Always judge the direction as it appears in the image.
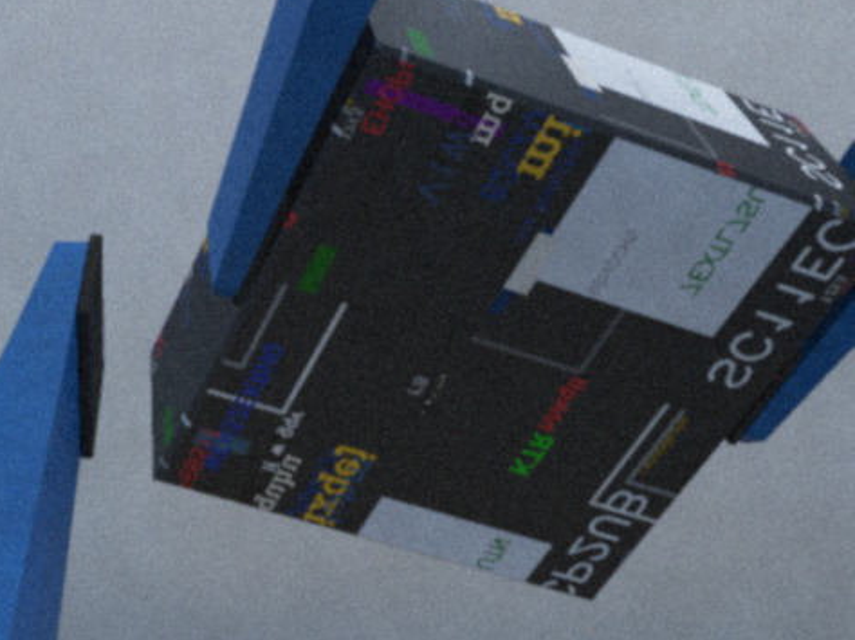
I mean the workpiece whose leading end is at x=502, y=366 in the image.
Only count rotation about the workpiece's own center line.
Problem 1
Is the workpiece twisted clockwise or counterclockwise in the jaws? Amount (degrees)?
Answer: Clockwise, 2°
